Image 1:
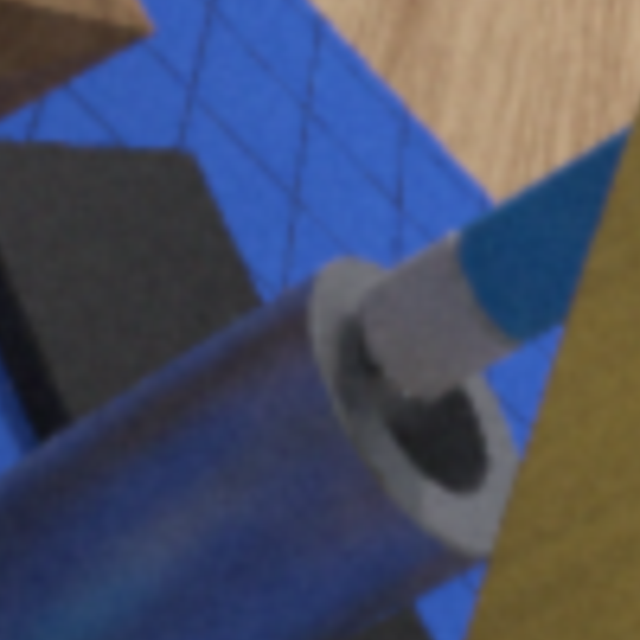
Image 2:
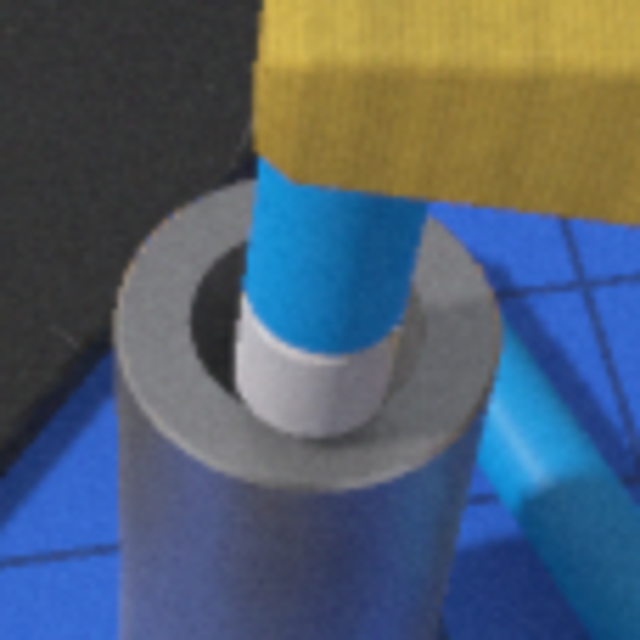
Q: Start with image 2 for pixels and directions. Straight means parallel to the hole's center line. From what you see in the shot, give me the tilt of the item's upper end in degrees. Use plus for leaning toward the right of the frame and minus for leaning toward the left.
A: 2°

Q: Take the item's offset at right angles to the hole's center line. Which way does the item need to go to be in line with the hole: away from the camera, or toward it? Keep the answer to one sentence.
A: It needs to go away from the camera.
